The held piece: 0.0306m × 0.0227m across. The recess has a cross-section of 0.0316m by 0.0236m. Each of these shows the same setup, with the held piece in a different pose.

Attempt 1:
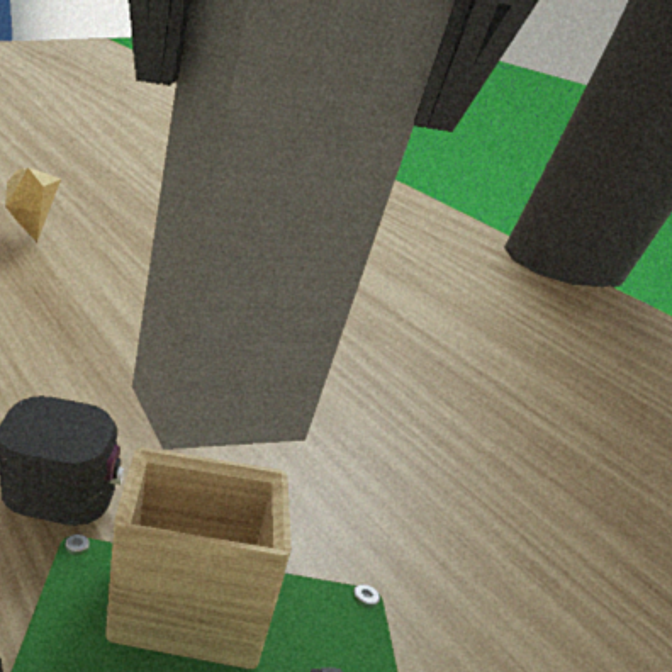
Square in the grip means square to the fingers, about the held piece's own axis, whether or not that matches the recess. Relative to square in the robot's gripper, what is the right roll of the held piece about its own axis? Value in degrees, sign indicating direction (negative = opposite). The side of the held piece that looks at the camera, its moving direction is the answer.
25

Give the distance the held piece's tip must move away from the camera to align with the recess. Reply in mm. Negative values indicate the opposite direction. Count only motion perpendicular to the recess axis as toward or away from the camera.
2
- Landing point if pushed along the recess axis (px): [200, 500]

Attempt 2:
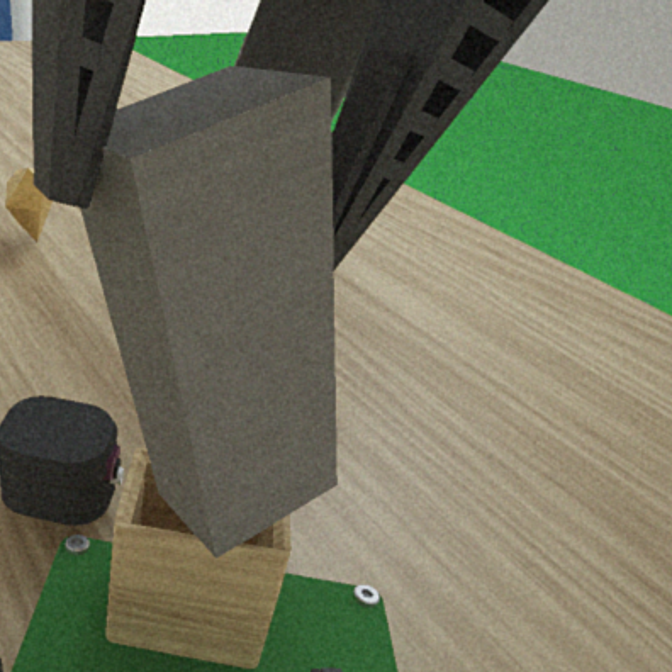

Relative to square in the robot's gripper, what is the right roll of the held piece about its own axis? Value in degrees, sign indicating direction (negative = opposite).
6

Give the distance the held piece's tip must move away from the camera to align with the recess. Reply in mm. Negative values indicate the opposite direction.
6
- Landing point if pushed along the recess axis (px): [238, 519]

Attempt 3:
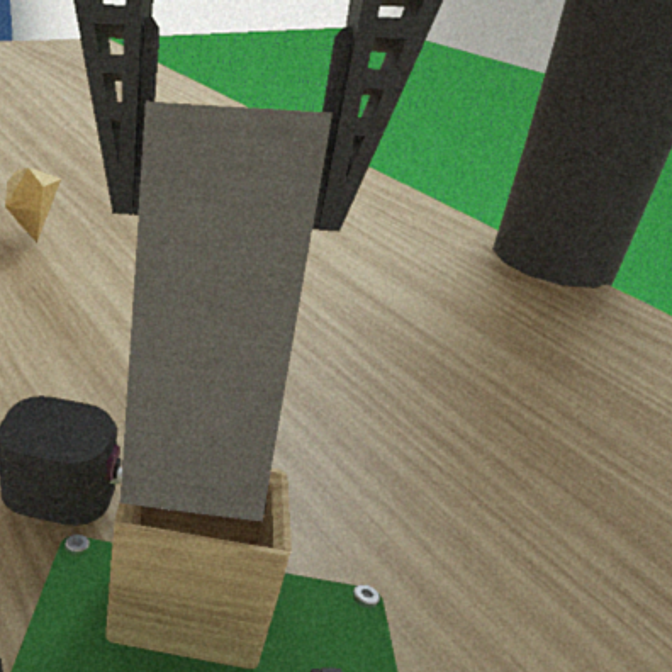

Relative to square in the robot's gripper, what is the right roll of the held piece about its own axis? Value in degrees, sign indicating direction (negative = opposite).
0

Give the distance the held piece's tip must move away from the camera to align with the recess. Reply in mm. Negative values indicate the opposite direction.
1
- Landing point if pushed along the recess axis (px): [191, 495]
